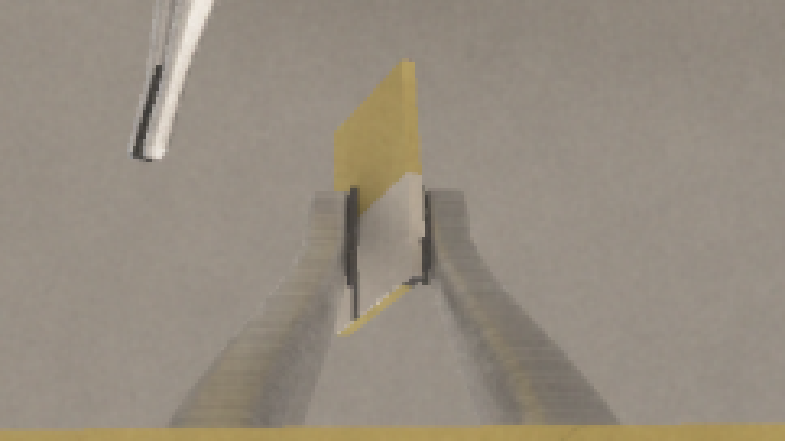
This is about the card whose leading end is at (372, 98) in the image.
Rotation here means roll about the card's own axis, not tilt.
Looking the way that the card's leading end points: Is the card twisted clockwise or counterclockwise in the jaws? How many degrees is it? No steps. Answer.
27° clockwise
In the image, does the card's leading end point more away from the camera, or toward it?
away
